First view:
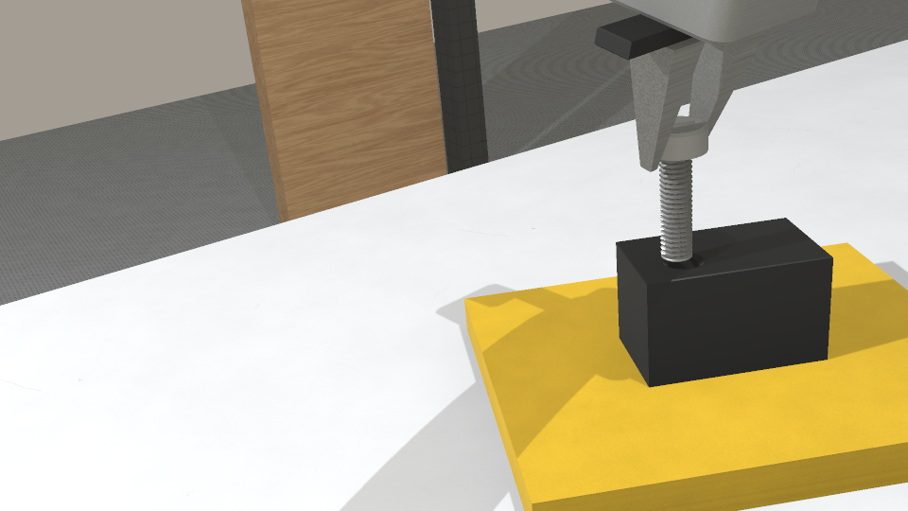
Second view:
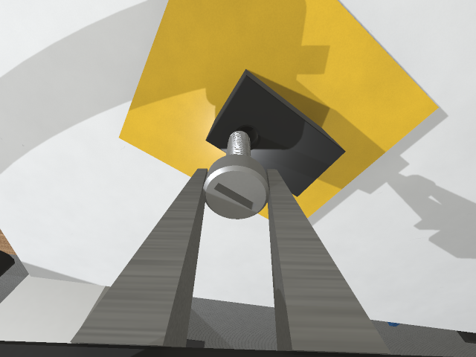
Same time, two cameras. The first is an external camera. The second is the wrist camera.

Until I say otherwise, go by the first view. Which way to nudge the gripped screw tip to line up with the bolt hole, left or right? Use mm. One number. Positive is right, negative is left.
2

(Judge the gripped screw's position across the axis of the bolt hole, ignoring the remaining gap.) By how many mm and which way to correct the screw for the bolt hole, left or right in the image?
2 mm right

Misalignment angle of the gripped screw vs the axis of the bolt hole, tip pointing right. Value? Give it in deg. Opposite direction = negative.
0.0

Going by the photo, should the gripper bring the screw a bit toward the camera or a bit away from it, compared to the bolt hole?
A bit away from the camera, 3 mm.

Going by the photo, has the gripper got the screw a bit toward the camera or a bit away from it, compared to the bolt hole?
A bit toward the camera, 3 mm.

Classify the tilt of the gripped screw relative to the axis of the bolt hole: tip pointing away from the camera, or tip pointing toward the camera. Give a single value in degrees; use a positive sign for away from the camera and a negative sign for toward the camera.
0.0
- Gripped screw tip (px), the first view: x=676, y=256
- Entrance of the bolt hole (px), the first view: x=683, y=260
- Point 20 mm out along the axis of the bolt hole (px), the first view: x=683, y=211
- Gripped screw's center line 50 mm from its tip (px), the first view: x=675, y=128
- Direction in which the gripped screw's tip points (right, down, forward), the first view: [0.10, 0.91, 0.41]
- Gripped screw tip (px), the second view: x=239, y=140
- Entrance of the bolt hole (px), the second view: x=246, y=138
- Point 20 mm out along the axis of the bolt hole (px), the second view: x=247, y=153
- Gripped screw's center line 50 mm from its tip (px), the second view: x=235, y=194
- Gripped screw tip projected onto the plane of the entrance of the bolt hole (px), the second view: x=239, y=138
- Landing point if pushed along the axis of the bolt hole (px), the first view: x=676, y=264
